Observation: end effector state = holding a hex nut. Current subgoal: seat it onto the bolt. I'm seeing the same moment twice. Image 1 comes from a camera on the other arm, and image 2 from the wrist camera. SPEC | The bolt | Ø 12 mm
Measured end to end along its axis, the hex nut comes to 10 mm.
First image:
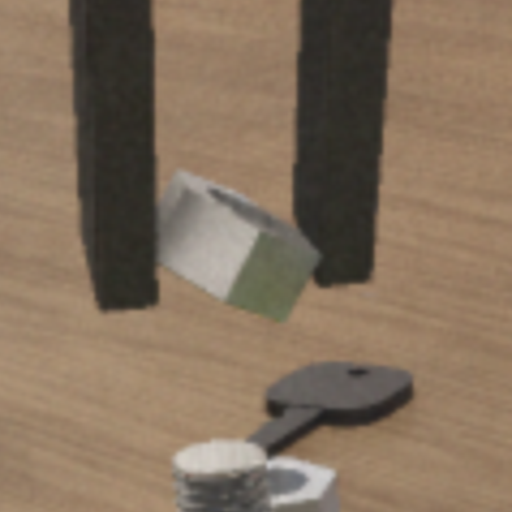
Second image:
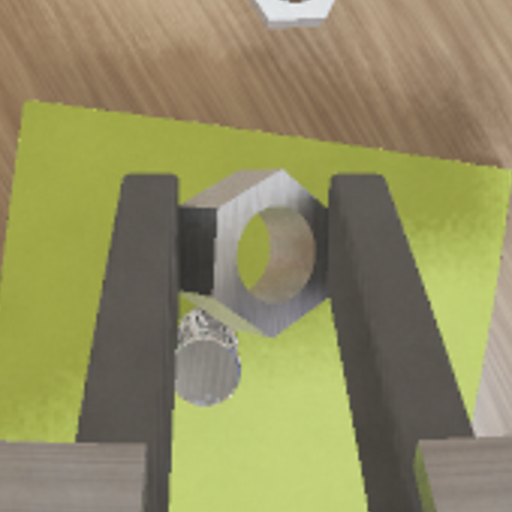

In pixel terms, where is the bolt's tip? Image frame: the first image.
(218, 456)
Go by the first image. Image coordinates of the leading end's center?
(212, 281)
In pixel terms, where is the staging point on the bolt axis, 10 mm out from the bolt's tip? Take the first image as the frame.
(211, 378)
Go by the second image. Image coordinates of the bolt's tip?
(204, 372)
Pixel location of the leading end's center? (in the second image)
(233, 249)
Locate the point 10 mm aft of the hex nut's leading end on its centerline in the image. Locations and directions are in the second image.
(276, 254)
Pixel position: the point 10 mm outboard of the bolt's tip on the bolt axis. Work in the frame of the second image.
(203, 387)
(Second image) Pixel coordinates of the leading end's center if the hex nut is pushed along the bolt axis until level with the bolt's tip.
(231, 241)
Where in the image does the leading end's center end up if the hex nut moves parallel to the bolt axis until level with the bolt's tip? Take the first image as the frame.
(223, 398)
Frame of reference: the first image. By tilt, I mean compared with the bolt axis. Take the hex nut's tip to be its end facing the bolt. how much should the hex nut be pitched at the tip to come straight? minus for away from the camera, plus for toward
-5°
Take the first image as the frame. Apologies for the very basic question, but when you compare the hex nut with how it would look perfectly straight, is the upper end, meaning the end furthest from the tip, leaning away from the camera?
Yes
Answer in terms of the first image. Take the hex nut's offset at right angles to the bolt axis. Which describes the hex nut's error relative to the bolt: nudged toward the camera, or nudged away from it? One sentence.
It's nudged away from the camera.
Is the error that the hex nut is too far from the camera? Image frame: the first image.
Yes
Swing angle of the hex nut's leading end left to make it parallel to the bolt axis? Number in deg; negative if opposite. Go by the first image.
-32
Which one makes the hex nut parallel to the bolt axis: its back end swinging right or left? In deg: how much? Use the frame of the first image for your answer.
32° left
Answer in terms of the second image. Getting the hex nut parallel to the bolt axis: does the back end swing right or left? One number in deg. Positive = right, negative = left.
-33
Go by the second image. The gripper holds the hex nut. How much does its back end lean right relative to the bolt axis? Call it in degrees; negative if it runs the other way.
33
